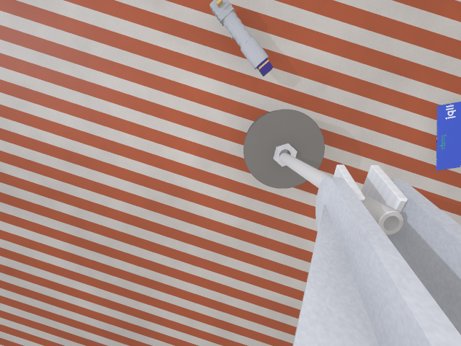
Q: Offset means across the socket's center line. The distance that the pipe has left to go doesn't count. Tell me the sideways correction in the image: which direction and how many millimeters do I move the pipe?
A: Right, 1.4 mm
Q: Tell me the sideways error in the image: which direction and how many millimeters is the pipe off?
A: Left, 1.4 mm
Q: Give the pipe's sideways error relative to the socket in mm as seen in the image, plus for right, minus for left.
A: -1.4 mm
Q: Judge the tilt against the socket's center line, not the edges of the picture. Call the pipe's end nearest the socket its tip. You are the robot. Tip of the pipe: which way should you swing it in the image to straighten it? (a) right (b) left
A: a
